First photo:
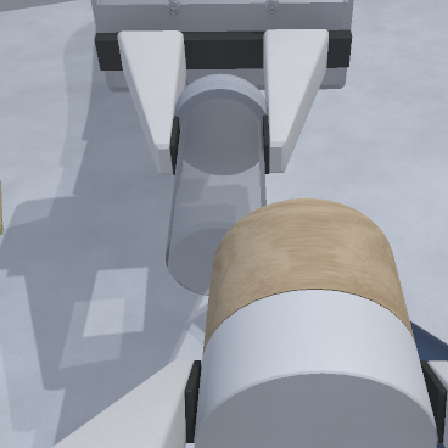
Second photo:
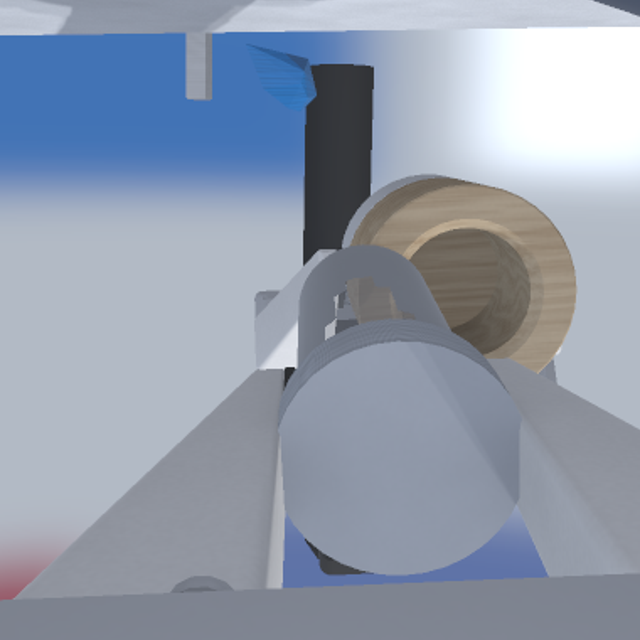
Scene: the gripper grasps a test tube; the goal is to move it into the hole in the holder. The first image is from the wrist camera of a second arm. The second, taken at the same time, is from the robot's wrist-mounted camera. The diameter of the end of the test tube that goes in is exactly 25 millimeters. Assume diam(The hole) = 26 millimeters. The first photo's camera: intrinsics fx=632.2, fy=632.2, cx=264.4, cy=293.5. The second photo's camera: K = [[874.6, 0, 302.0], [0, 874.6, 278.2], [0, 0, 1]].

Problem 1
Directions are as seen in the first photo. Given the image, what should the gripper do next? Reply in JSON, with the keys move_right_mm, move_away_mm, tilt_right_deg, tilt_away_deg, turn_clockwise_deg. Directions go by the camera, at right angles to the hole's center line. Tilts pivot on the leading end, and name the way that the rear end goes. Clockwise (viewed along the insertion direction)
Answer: {"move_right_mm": 20.4, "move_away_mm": 0.4, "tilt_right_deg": 2, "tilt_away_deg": 5, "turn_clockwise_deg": 0}
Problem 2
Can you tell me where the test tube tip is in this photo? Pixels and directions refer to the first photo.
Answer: (217, 264)
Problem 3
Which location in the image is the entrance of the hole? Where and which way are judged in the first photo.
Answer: (302, 274)
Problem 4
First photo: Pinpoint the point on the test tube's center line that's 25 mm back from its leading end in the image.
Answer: (219, 199)
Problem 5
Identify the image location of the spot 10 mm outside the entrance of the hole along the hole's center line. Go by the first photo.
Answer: (300, 249)
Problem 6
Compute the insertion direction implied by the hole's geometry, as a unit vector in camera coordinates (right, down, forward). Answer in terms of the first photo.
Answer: [0.00, 0.66, -0.75]
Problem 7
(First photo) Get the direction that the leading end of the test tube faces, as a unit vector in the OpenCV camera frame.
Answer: [0.03, 0.72, -0.69]
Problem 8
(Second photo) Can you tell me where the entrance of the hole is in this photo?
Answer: (467, 295)
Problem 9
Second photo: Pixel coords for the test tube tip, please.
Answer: (364, 307)
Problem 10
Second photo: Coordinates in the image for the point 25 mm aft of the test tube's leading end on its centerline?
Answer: (374, 350)
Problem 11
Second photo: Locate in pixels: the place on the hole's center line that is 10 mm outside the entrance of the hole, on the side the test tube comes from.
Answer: (478, 305)
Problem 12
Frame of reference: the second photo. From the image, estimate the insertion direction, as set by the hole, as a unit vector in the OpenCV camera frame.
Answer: [-0.02, -0.16, 0.99]
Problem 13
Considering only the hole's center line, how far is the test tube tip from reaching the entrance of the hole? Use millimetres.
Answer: 3 mm
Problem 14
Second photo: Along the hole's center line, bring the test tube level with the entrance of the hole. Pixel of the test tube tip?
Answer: (362, 304)
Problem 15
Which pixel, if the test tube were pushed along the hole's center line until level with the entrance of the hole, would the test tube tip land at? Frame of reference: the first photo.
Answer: (216, 272)
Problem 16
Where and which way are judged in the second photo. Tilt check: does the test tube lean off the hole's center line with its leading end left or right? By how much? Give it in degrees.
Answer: 1 degree right
